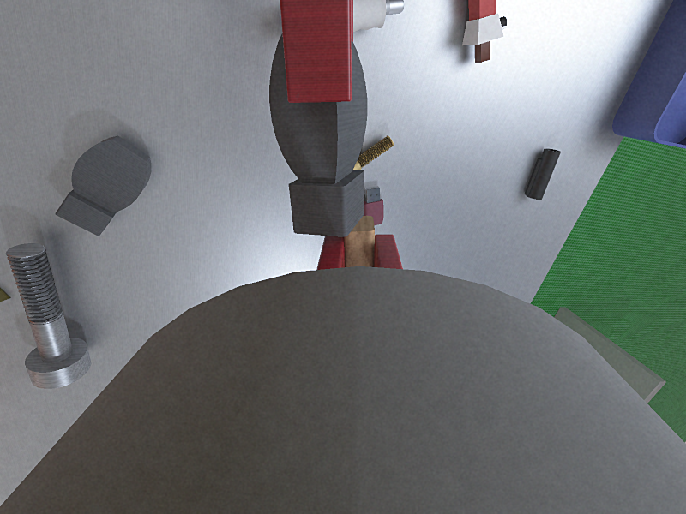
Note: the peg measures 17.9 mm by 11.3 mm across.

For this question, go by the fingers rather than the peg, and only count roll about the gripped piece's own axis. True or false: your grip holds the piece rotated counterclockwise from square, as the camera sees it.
False

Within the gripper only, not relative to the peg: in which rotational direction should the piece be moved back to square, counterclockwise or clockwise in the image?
Counterclockwise

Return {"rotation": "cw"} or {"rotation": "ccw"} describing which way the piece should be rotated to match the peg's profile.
{"rotation": "ccw"}

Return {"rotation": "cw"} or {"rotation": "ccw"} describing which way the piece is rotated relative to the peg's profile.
{"rotation": "cw"}

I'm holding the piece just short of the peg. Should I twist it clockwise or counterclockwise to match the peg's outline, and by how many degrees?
Counterclockwise, 15 degrees.

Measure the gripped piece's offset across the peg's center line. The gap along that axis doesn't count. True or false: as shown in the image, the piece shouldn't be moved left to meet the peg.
True

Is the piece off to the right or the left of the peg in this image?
The left
